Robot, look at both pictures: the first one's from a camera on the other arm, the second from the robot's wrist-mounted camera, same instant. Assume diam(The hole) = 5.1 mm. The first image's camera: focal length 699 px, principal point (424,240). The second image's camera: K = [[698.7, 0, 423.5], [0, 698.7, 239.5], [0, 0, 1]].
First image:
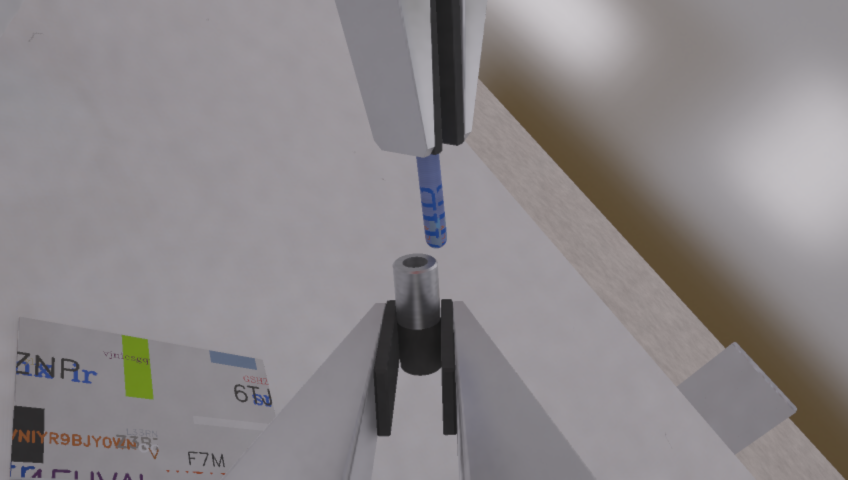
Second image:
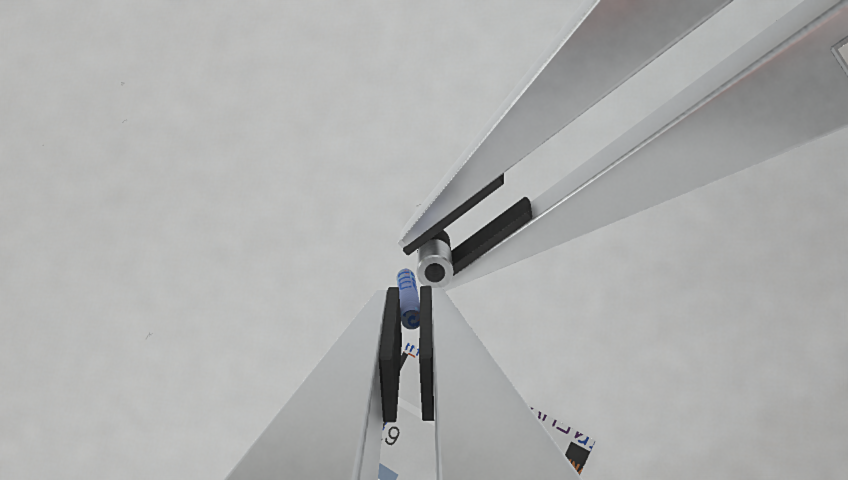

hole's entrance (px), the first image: (415,262)
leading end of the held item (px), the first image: (437,247)
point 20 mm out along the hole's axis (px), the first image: (408,166)
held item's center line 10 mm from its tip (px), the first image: (432,203)
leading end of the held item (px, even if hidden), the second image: (405,274)
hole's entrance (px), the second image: (434,272)
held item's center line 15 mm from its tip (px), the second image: (408,298)
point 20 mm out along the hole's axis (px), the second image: (436,305)
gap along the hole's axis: 0.5 mm
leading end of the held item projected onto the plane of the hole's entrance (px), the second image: (405,273)
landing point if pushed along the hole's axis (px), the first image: (437,249)
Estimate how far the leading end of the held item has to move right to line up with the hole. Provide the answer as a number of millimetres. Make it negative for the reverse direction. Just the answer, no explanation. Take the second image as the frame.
7.3
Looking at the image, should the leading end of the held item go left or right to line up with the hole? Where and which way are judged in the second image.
right
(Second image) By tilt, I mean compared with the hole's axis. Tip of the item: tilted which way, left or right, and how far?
4° to the left
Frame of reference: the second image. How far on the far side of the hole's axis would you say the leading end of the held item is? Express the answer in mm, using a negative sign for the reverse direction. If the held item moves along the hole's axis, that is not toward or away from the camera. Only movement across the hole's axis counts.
0.4
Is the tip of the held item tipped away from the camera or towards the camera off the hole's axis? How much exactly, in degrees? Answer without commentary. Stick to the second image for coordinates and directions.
0°
